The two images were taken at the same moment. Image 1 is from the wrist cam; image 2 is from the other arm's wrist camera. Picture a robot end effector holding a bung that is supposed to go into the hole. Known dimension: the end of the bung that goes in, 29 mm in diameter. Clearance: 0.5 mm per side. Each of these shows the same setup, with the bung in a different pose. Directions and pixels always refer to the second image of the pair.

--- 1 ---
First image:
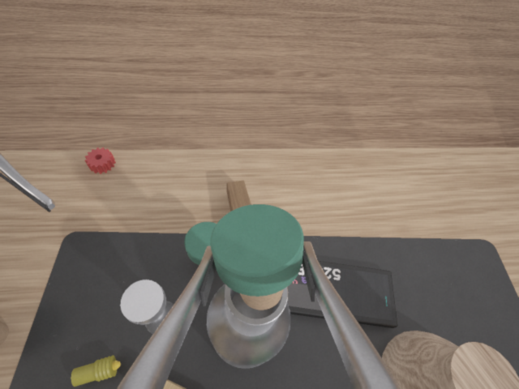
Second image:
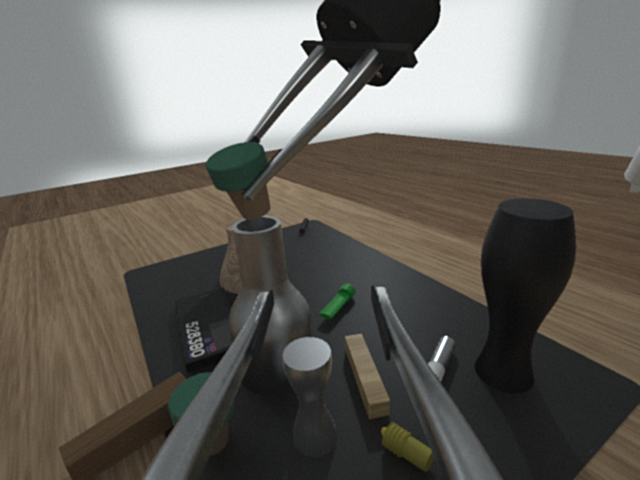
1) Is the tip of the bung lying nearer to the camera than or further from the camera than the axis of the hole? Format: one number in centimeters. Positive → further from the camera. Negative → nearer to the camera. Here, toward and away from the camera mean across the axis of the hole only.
0.26
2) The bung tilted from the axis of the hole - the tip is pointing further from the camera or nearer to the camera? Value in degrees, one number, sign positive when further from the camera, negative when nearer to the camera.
12.4
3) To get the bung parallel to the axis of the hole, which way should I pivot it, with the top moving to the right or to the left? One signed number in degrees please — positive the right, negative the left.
11.9
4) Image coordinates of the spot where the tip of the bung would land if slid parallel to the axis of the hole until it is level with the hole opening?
(257,222)

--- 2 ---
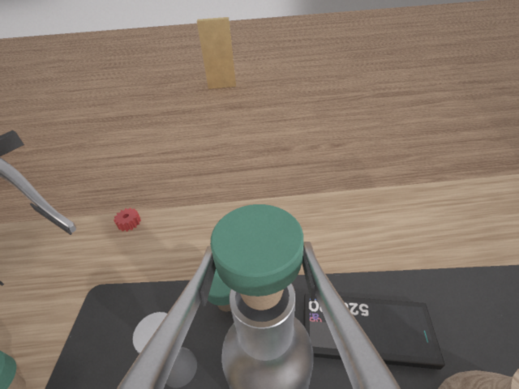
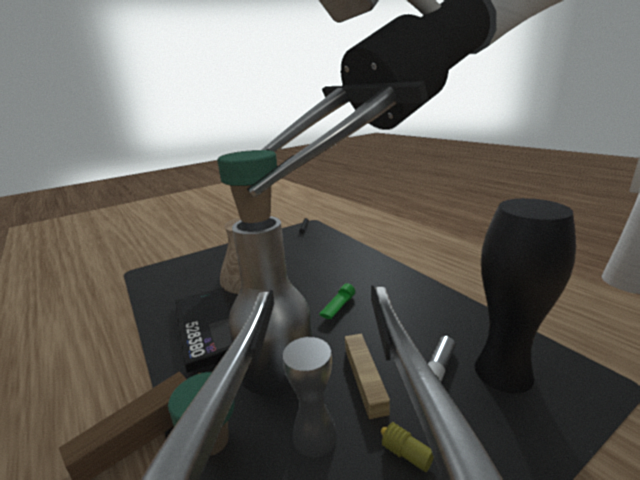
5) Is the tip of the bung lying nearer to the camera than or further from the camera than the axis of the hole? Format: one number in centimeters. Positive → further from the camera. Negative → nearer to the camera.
0.00
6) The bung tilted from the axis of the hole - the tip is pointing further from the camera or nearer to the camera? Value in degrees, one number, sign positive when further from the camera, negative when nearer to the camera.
0.0
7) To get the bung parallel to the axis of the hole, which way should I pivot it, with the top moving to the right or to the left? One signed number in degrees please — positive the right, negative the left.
0.0
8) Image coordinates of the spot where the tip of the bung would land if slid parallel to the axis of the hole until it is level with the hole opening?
(256,224)

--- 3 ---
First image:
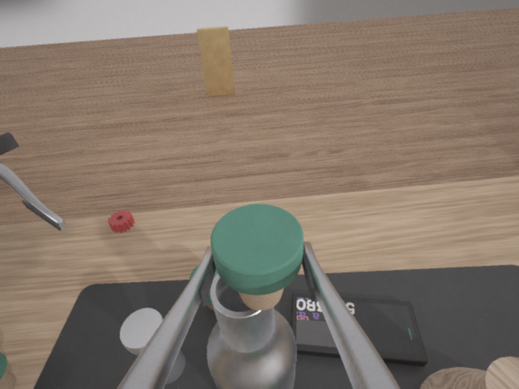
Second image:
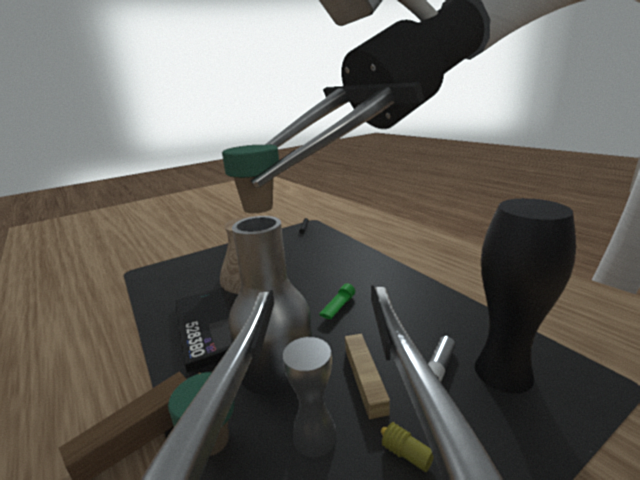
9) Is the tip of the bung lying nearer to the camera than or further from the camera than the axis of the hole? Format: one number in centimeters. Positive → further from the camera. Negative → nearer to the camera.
1.34
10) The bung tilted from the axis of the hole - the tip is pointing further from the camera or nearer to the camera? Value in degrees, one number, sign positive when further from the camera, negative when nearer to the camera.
-0.4
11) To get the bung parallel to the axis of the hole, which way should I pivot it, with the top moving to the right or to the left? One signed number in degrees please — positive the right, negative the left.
0.1
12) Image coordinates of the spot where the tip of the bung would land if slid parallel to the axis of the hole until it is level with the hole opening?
(259,217)

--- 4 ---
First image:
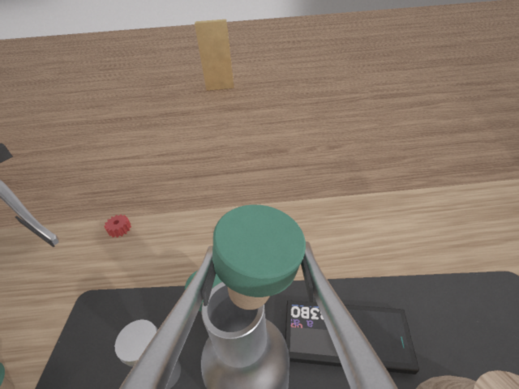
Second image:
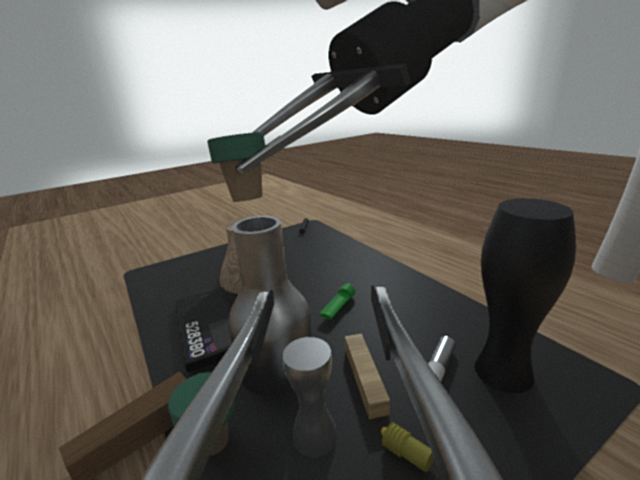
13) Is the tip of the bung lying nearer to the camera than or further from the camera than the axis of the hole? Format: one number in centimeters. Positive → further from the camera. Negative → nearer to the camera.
1.00
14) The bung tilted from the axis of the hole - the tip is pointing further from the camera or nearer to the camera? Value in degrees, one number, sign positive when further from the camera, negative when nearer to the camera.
-10.2
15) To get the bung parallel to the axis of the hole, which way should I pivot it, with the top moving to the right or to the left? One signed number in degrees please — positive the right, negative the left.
2.7
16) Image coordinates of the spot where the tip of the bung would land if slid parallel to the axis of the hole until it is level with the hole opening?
(251,220)

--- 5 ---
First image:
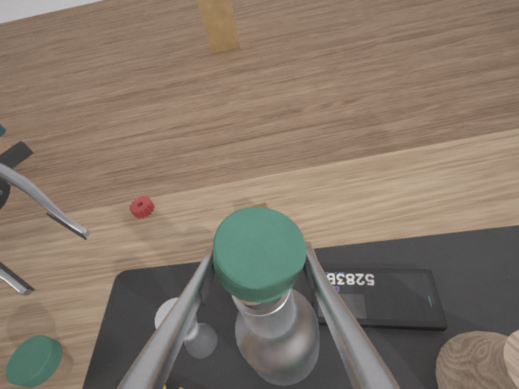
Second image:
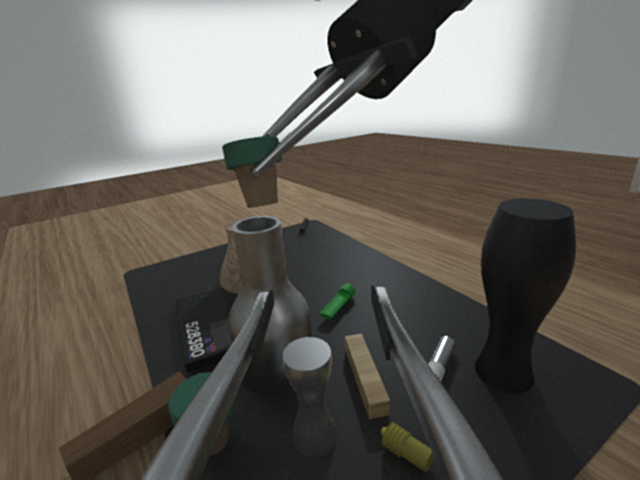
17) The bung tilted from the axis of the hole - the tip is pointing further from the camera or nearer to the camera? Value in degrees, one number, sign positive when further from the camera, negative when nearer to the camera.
-15.1
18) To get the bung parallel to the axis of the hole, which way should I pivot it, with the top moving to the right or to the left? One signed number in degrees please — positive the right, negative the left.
3.6
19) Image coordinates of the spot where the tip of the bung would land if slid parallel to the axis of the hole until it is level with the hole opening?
(265,223)
